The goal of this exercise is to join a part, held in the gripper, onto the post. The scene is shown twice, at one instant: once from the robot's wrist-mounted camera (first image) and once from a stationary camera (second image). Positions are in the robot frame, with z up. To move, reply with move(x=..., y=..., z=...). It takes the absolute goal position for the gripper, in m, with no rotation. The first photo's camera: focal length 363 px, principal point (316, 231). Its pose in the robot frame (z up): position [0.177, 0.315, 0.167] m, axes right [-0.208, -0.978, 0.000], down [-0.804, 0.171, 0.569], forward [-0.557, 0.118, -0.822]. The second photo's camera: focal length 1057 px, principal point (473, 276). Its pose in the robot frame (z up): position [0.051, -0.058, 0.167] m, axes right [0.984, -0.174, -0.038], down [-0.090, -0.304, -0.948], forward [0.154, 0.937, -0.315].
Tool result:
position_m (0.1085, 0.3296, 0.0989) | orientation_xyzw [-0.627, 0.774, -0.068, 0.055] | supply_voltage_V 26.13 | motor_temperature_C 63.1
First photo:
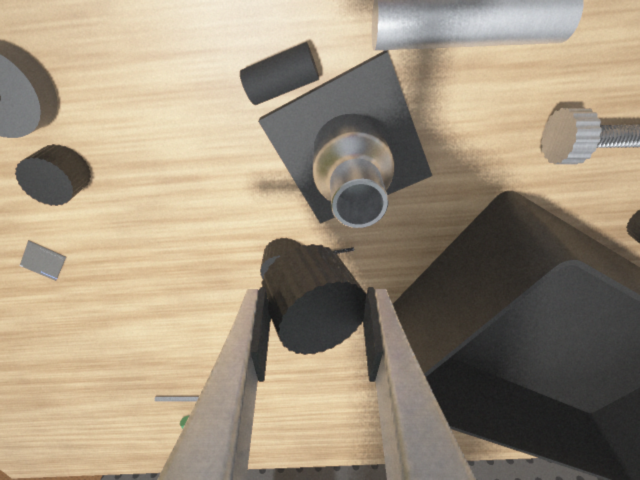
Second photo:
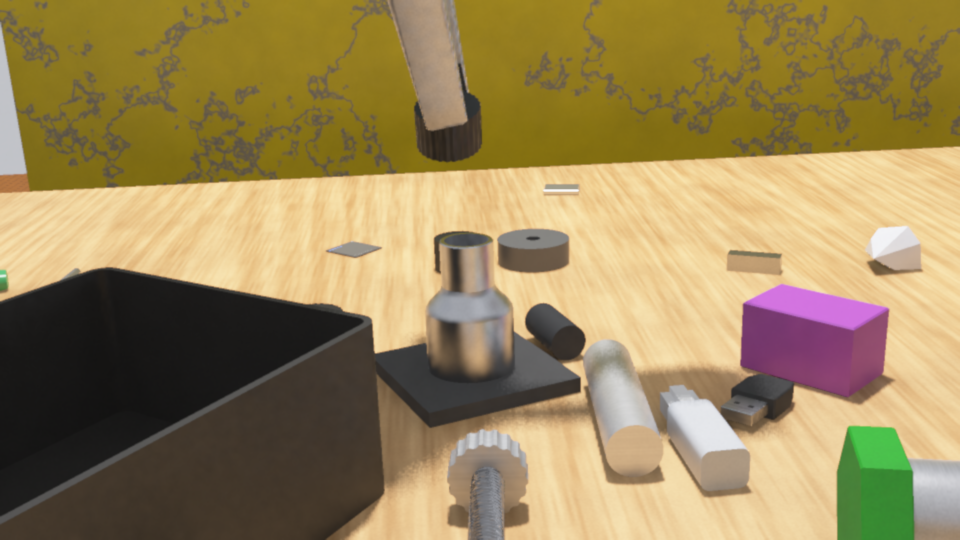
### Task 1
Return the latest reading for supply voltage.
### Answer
26.13 V
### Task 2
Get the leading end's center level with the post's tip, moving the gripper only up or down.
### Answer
move(x=0.1085, y=0.3296, z=0.0664)
